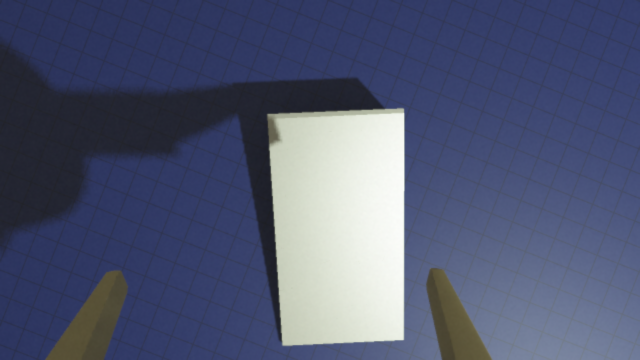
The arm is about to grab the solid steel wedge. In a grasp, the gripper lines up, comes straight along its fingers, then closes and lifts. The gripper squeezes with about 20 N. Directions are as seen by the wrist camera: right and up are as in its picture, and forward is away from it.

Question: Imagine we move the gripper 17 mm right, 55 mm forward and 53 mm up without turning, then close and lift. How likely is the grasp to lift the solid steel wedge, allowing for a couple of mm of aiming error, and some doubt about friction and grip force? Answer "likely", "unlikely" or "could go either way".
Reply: unlikely
